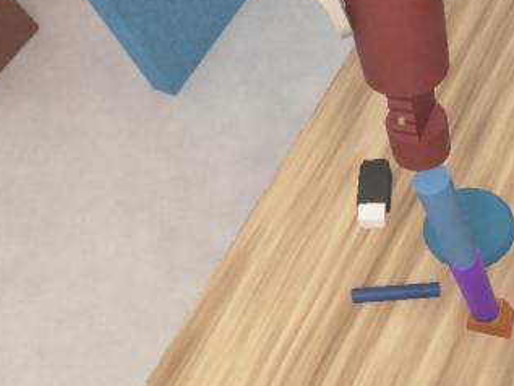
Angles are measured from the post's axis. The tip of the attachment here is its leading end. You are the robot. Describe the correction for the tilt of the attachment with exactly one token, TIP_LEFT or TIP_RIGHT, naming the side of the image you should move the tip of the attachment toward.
TIP_RIGHT
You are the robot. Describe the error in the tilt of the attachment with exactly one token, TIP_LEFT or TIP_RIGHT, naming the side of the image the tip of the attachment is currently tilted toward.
TIP_LEFT
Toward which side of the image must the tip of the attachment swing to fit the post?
Right
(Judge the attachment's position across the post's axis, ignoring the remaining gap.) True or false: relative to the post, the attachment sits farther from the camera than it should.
True
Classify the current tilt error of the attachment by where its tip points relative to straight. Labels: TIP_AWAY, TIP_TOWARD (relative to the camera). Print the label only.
TIP_TOWARD
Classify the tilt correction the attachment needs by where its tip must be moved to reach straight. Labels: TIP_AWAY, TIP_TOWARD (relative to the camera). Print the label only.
TIP_AWAY
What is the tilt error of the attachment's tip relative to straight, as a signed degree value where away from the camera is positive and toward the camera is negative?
-2°
